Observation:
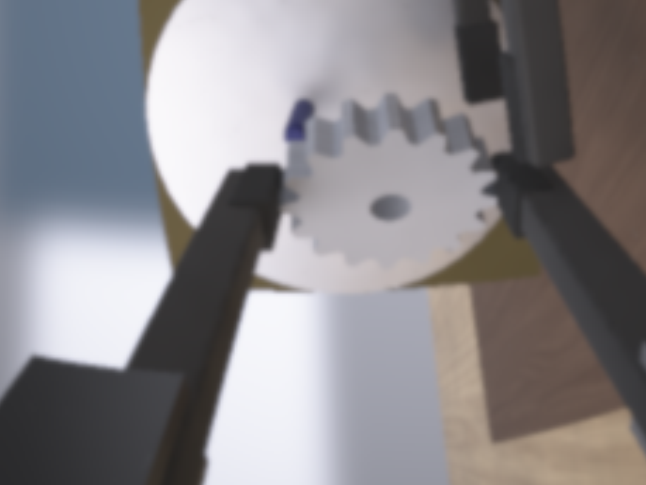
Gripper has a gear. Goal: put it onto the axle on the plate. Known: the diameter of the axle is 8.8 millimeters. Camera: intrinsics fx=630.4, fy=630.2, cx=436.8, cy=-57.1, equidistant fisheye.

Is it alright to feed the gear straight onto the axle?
Not yet. Tilt the gear's rear end 5° left and 25° toward the camera, pivoting on its leading end. Move the gear 27.2 mm left and 8.3 mm away from the camera. Then guide it straight on.

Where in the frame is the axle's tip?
(295, 137)

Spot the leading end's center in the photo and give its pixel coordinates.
(386, 171)

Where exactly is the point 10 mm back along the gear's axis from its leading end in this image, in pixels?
(389, 199)

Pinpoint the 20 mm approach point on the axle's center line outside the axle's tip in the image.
(289, 157)

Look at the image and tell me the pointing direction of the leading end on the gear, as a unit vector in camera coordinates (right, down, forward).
[-0.15, -0.44, 0.89]

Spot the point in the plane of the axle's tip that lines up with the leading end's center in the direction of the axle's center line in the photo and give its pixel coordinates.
(380, 123)

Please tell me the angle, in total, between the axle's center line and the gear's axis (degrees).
25°
